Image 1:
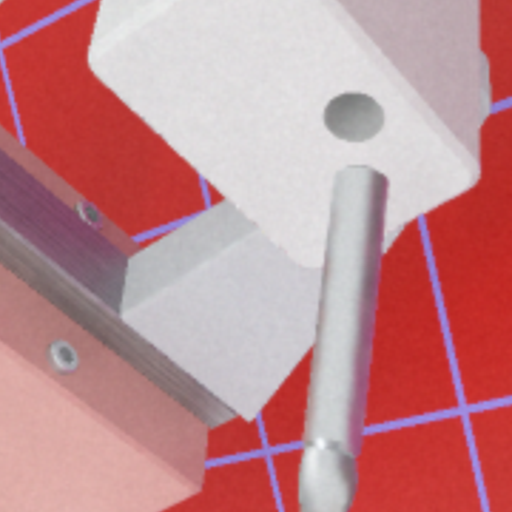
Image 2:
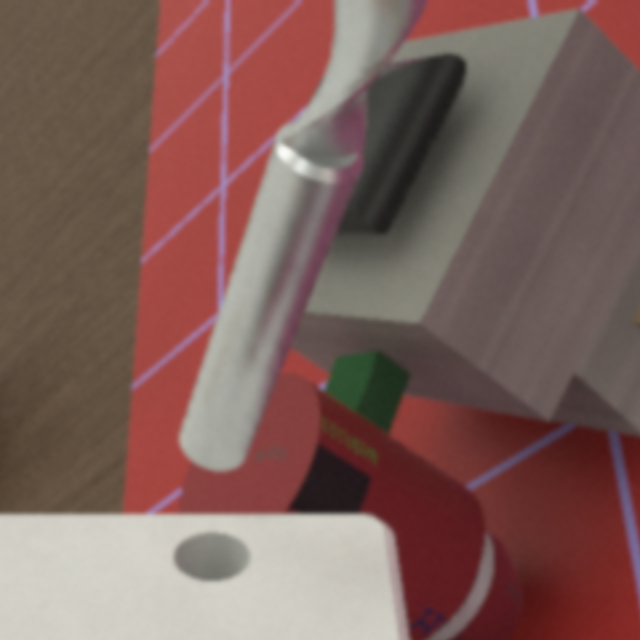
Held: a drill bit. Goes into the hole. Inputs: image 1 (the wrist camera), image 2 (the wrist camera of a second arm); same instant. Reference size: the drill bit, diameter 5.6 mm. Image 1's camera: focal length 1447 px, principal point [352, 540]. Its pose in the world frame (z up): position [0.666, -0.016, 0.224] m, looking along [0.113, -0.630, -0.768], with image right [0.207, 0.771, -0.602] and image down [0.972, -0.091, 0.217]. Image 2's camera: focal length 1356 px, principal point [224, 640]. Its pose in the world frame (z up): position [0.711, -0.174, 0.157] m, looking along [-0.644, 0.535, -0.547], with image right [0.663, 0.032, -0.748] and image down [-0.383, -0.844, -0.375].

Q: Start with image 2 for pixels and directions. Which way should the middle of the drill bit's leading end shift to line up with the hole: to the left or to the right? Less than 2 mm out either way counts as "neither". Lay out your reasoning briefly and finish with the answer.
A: Leading end at [212, 446], hole at [211, 556]
Gap along the axis ≈ 10.1 mm
Pushed straight in, it lands at [213, 545]
Its miss has a component of 1.5 px to the right
Scale that way ≈ 11.87 px/mm
Offset = 1.5 / 11.87 = 0.1 mm
Answer: neither
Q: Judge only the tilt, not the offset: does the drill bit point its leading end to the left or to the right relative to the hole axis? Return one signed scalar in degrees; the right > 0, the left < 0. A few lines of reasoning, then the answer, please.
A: Leading end at [212, 446]
30 mm back along its center line: [324, 138]
If it were straight, that would be at [210, 61]
The difference has a component of 110.7 px to the right
At about 15.88 px/mm, that's 110.7 / 15.88 = 7.0 mm
Its rear end leans asin(7.0 / 30) = 13° that way, so its leading end points to the left
Answer: -13
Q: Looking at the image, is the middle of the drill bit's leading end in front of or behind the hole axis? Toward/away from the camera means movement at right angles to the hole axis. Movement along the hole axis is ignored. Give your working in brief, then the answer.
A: Image 2: leading end at [212, 446], hole at [211, 556]
Image 1: leading end at [361, 176], hole at [354, 117]
Let g be the gap along the axis, d the offset away from image 2's camera, and s the offset to the right in image 2
s ≈ 0.1 mm
In image 2 it looks 8.7 mm out along the axis: 0.77 g + 0.64 d = 8.7
In image 1 it looks 5.6 mm out along the axis: 0.62 g - 0.52 d + 0.58 s = 5.6
Solving: g = 10.1 mm, d = 1.4 mm
Answer: behind
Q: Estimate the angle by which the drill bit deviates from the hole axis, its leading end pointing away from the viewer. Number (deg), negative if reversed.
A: 15
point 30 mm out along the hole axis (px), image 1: [339, 326]
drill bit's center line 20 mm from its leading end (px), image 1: [341, 361]
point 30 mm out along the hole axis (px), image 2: [209, 218]
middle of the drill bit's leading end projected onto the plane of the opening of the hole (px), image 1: [365, 111]
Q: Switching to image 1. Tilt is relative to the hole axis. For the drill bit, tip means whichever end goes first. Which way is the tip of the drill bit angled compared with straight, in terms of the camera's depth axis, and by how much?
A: Toward the camera, 20°
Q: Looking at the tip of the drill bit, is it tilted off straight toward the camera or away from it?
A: Toward
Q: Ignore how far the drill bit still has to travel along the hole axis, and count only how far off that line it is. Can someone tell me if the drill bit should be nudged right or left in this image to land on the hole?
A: It should be nudged left.
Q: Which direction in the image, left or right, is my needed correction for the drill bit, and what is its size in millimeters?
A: Left, 1.2 mm
